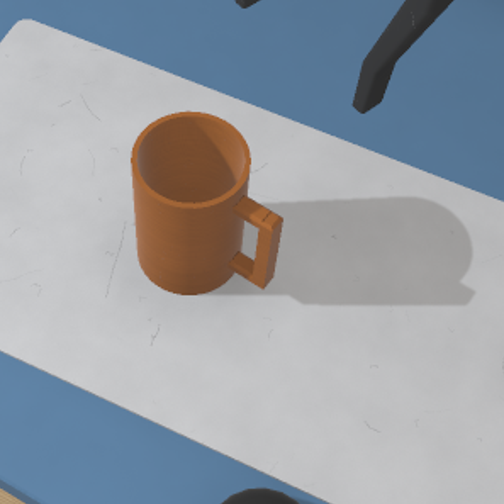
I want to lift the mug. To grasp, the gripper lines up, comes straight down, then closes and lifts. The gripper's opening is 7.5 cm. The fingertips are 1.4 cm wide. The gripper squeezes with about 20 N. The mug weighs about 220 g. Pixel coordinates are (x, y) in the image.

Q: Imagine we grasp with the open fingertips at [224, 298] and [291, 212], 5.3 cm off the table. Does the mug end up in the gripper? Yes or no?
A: Yes
